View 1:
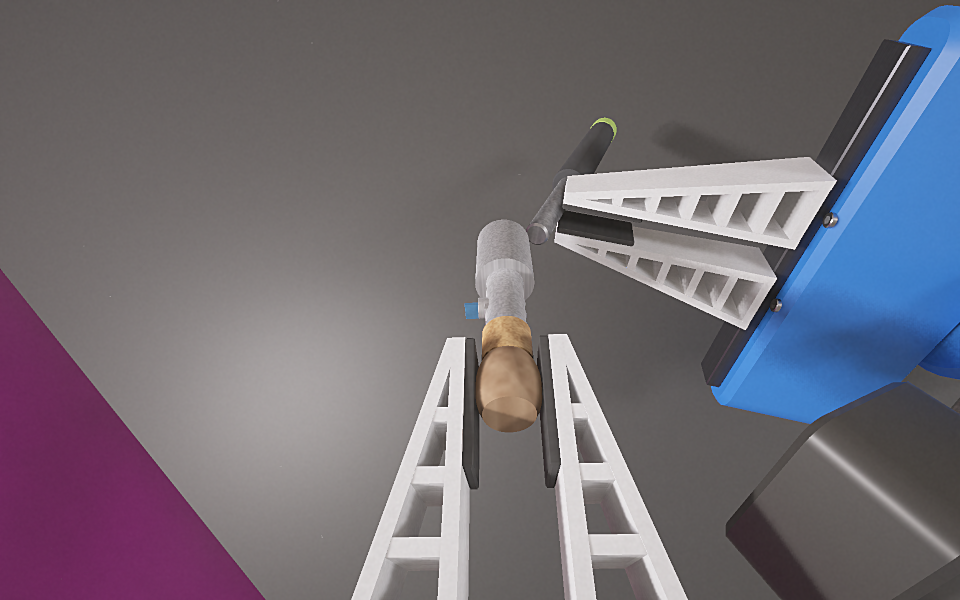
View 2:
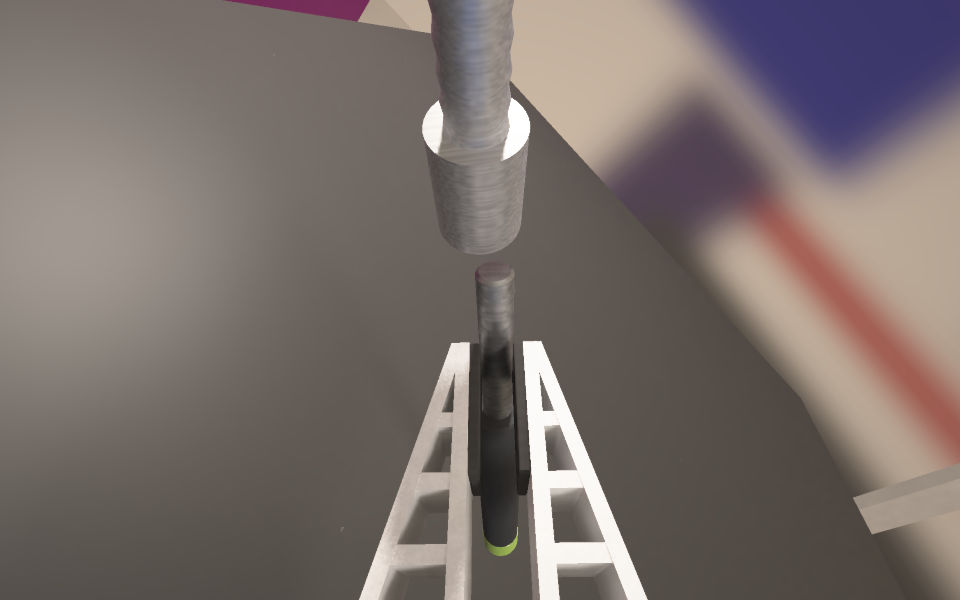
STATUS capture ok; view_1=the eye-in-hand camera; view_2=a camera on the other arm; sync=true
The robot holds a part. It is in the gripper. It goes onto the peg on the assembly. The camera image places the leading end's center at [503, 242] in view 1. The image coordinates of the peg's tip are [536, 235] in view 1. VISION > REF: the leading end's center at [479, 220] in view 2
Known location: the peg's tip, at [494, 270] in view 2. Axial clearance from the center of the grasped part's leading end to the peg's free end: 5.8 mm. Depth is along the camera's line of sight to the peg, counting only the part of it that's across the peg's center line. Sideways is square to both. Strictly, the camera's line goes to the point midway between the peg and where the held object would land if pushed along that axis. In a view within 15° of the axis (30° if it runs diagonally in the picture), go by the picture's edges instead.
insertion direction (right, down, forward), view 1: [0.36, -0.54, 0.76]
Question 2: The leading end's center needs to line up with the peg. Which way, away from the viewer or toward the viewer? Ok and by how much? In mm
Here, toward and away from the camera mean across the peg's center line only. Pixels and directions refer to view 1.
toward, 6 mm
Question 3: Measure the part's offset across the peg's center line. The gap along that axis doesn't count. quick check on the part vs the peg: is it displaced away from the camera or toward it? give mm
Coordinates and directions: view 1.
away from the camera, 6 mm
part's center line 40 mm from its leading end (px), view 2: [472, 24]
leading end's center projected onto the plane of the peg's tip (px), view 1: [508, 235]
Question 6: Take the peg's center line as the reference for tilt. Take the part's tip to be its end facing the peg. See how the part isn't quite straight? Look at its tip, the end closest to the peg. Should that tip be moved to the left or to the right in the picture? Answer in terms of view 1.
Right
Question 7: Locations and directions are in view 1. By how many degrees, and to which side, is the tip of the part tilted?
18° to the left
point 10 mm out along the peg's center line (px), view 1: [527, 248]
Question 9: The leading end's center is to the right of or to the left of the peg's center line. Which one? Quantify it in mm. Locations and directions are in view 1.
left, 8 mm
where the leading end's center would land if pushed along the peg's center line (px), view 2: [480, 244]
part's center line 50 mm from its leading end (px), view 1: [506, 344]
